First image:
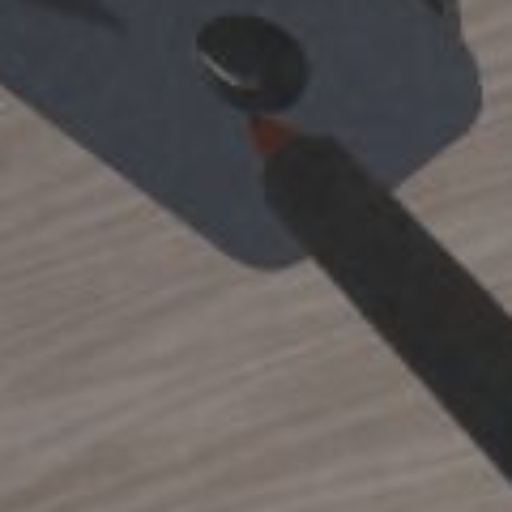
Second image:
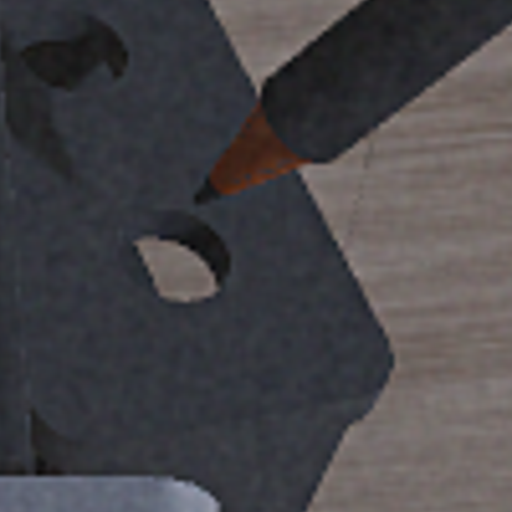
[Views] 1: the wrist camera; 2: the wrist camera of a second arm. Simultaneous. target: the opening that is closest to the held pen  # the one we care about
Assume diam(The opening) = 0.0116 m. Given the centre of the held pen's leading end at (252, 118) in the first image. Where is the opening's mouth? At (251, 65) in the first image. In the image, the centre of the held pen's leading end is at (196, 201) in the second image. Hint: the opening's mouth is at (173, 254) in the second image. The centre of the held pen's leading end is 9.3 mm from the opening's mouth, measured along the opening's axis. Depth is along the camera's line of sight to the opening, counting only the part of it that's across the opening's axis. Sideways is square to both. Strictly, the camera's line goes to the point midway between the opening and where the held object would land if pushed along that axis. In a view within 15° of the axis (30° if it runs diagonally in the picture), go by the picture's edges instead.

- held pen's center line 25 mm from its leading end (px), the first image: (349, 223)
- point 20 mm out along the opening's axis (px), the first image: (247, 172)
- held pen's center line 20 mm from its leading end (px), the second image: (331, 95)
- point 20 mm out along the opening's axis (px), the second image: (225, 126)
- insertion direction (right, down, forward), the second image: [-0.14, 0.64, 0.75]
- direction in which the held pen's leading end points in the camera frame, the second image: [-0.53, 0.52, 0.67]
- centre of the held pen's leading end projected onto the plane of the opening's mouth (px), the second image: (173, 259)
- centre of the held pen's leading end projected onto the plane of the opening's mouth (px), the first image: (254, 71)
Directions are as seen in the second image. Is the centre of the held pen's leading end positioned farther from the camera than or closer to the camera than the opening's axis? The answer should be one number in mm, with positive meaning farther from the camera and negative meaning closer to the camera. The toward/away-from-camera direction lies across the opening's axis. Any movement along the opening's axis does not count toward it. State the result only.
-0.7
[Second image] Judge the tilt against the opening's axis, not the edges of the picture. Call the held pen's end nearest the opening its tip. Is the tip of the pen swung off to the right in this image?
No.
